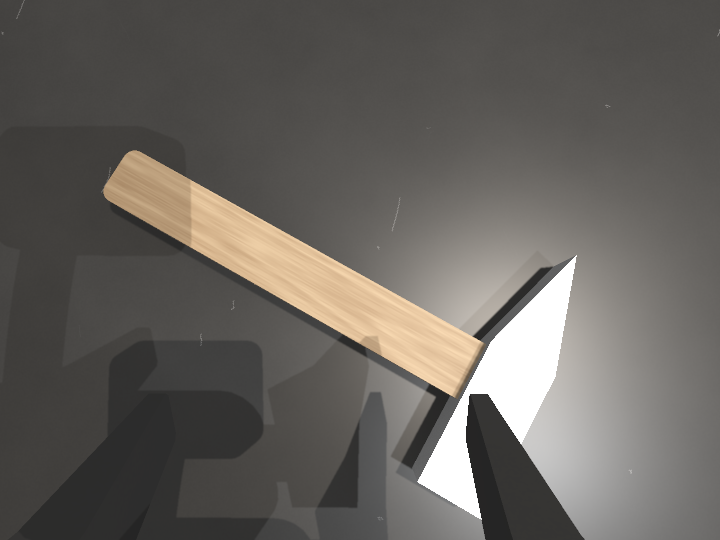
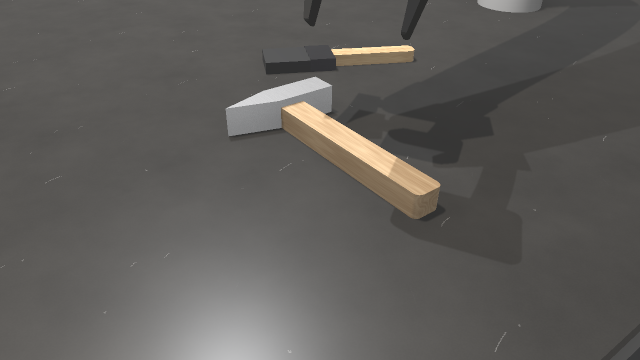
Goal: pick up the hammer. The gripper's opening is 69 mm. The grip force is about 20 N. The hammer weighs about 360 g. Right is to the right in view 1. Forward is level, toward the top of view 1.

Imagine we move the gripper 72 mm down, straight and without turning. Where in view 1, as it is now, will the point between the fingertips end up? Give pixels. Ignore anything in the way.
(337, 394)

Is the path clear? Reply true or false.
false

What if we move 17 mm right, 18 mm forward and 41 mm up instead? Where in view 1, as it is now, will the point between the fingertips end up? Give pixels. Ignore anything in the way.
(401, 330)

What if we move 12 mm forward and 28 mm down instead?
(328, 360)

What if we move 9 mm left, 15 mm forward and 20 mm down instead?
(293, 350)
